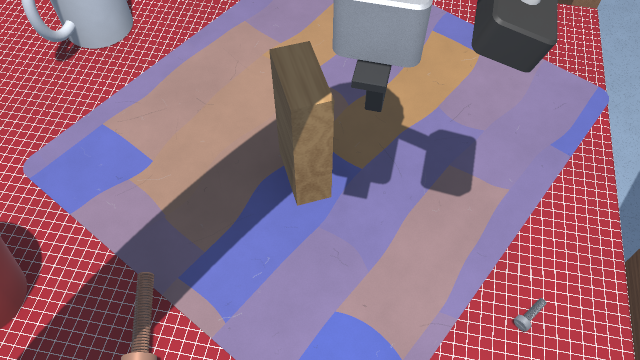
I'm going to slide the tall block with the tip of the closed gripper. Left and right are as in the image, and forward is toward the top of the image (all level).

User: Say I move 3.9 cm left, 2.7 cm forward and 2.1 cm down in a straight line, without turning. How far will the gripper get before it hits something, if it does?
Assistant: About 3.4 cm
